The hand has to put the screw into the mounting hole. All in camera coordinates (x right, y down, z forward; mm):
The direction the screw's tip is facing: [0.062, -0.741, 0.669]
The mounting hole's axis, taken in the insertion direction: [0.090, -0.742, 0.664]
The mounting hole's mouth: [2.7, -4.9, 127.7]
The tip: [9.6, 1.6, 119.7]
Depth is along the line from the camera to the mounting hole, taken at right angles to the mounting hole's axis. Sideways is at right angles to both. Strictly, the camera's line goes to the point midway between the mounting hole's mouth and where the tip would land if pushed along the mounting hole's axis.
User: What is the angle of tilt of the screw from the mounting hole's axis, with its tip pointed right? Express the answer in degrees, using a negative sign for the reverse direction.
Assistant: -2
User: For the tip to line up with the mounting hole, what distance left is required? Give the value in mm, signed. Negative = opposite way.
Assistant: 7.7
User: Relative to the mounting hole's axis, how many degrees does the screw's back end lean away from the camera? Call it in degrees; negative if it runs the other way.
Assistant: 0
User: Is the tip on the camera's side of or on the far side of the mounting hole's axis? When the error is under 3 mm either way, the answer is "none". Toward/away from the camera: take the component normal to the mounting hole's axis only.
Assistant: none
